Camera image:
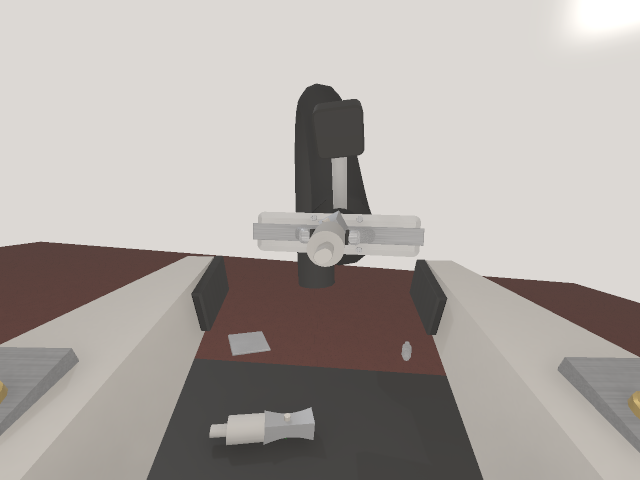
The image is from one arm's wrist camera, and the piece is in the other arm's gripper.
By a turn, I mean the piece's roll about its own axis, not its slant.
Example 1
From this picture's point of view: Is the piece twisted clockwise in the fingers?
no
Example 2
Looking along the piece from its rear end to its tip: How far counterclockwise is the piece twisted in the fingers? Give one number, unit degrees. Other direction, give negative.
-29
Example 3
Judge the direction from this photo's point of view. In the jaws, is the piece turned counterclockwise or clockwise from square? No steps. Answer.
counterclockwise
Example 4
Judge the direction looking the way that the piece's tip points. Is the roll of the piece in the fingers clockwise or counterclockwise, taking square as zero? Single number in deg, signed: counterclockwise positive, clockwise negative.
-29
